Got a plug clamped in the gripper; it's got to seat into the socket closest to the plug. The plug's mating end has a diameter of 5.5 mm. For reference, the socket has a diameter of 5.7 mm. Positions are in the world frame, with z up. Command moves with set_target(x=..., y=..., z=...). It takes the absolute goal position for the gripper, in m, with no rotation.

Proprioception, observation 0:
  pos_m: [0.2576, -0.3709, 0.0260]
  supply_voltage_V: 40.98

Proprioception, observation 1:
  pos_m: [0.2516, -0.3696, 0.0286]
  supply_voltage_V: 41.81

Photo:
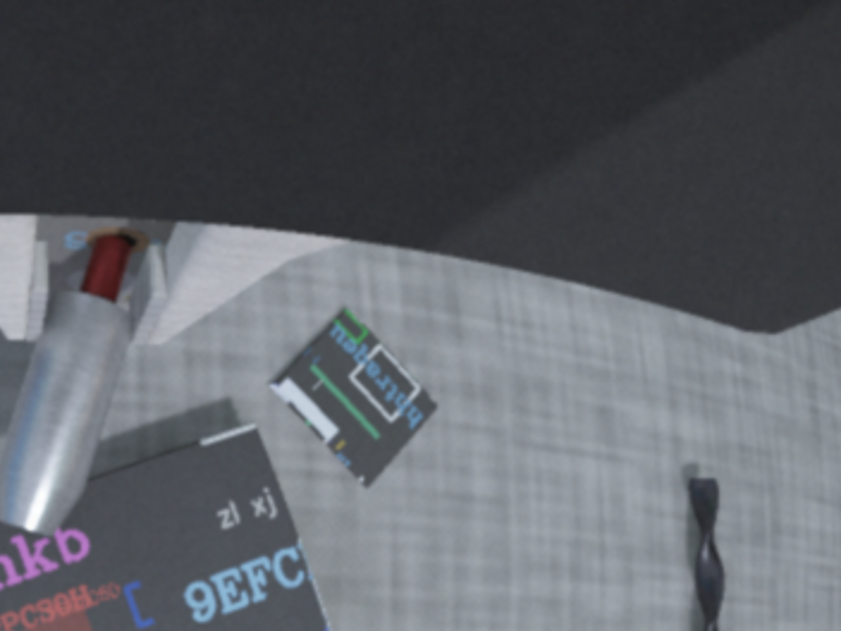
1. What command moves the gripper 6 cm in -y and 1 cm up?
set_target(x=0.2516, y=-0.4296, z=0.0386)
